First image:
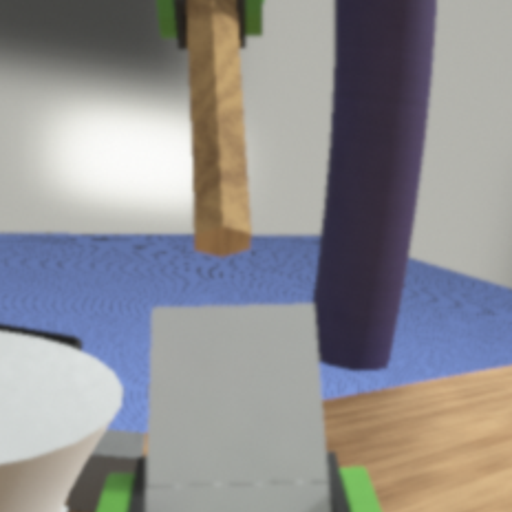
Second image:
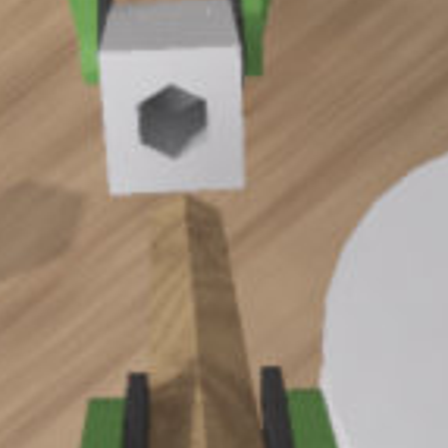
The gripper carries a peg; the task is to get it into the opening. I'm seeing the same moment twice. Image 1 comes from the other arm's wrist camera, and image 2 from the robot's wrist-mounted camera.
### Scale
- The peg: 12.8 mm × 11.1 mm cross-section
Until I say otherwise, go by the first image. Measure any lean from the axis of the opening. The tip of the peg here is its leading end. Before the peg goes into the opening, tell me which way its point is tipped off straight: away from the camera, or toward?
Away
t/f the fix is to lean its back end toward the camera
false
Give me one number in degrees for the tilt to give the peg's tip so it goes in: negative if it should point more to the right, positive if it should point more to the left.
+2°
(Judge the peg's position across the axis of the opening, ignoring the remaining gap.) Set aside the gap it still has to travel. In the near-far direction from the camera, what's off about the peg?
It's too far from the camera.
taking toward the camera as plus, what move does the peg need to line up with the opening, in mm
+9 mm
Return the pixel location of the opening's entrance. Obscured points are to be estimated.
[234, 341]
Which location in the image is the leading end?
[222, 242]
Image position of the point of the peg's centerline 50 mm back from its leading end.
[213, 44]
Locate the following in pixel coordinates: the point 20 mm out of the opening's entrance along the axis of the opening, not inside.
[231, 241]
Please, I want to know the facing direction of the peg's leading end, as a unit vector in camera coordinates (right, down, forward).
[0.05, 0.93, -0.37]
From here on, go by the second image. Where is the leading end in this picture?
[187, 230]
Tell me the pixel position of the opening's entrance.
[173, 122]
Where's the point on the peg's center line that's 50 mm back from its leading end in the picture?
[201, 395]
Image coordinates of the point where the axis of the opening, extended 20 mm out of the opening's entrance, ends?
[172, 163]
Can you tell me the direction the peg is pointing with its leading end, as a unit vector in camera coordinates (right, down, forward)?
[-0.04, -0.30, 0.95]
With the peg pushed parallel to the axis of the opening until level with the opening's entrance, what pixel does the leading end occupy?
[185, 170]
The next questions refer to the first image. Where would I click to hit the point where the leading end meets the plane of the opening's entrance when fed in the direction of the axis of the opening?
[224, 362]
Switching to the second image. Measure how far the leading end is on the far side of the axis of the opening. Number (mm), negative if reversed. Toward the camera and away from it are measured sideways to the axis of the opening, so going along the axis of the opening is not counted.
9
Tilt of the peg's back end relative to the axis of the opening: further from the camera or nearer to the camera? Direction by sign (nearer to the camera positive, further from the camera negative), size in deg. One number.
4
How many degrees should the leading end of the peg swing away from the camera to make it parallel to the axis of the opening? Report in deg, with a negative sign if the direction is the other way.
-4
